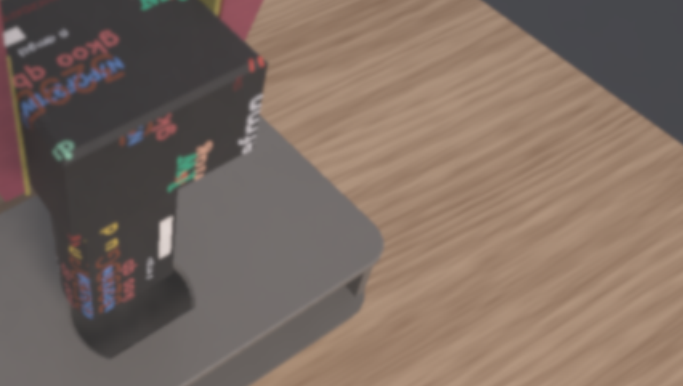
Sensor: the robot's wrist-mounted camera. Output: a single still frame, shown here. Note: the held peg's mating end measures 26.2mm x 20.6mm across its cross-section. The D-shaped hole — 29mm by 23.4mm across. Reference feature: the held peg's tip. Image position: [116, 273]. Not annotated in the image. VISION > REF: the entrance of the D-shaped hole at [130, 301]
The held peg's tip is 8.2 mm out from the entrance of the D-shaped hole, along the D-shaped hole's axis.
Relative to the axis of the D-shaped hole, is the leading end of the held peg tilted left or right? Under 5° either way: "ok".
ok

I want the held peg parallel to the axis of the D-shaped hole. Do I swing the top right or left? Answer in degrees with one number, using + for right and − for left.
-1

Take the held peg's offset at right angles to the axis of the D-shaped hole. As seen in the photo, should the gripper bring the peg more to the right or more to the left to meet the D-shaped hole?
It should bring it more to the right.

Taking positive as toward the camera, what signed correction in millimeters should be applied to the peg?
+3.0 mm

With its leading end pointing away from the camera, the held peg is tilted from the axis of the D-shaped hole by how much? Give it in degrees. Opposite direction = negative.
+1
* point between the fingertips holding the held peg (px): [108, 133]
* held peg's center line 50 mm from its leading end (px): [110, 136]
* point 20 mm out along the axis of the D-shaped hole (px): [127, 256]
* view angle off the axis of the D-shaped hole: 29°
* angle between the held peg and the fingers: 3°
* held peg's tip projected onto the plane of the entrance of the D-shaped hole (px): [117, 291]
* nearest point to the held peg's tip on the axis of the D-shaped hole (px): [129, 283]
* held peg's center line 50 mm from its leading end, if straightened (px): [104, 132]
